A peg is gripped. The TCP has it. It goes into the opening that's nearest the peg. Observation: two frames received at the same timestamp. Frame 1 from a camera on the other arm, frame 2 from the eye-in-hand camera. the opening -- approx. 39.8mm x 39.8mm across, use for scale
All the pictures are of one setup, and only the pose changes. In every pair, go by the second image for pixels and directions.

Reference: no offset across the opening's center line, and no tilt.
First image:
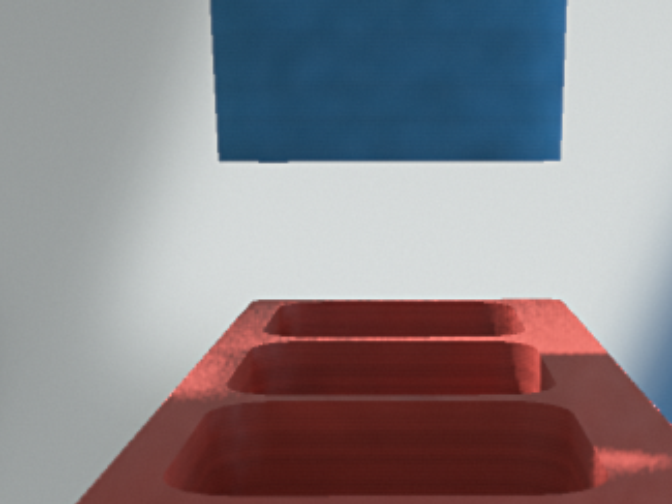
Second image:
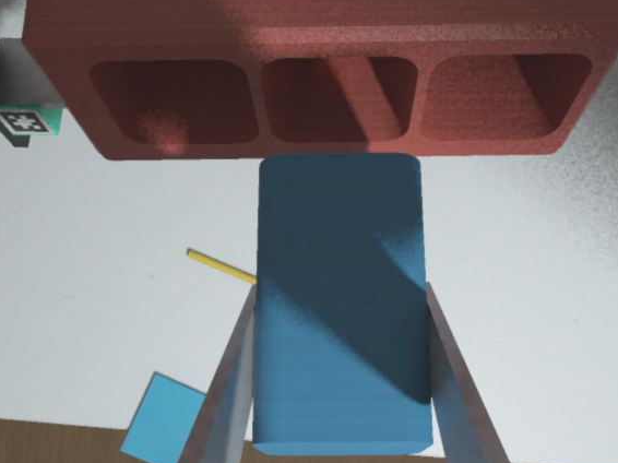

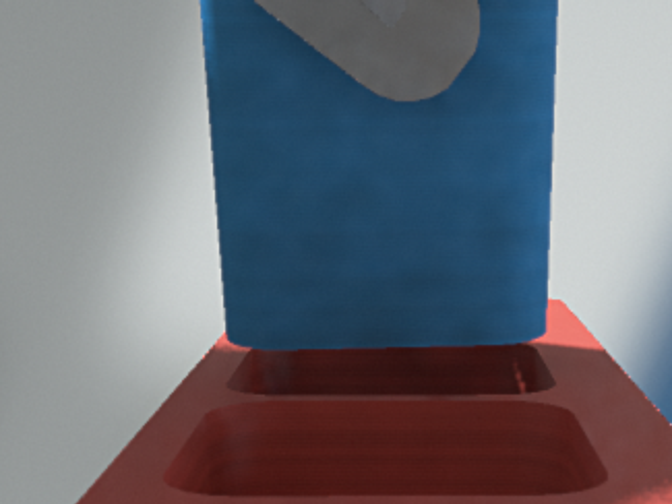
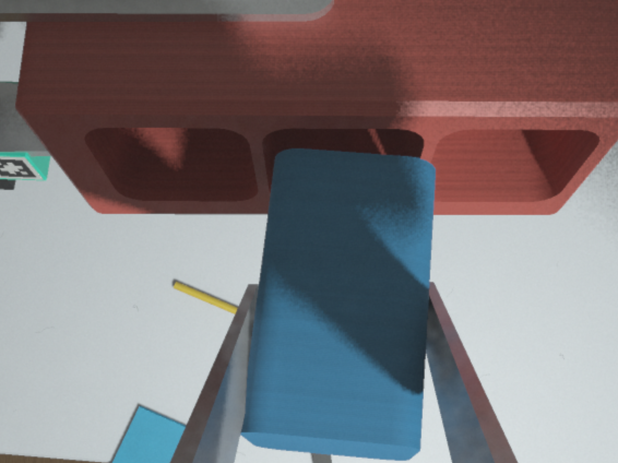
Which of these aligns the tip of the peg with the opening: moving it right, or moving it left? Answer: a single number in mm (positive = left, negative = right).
3.1
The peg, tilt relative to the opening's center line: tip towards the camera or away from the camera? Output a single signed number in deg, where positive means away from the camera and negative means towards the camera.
1
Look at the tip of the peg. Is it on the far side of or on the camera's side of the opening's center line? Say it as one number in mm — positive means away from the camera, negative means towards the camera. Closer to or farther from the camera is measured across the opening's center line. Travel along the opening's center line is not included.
-0.8
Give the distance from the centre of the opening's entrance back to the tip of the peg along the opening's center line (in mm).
6.8 mm

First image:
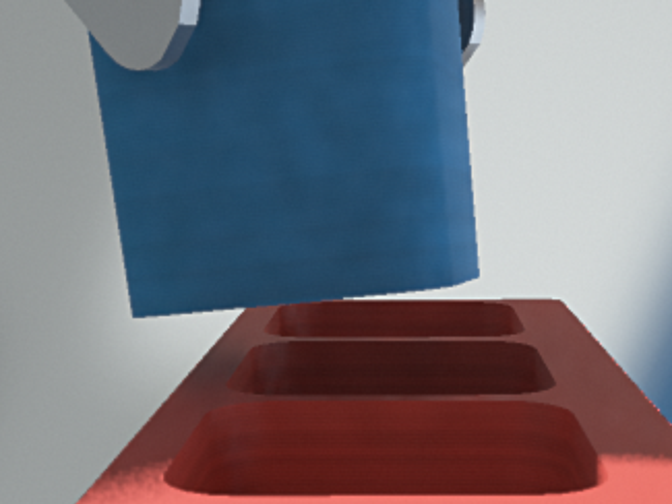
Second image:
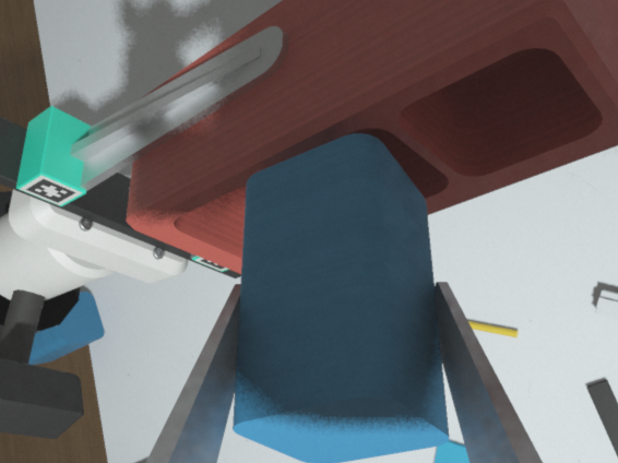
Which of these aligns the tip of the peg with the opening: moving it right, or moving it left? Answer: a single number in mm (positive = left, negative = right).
-6.2
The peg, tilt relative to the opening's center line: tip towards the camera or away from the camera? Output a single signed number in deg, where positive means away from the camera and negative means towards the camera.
7
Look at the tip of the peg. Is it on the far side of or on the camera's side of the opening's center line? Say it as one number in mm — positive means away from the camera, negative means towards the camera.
-7.3
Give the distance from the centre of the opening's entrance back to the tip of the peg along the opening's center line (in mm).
8.8 mm
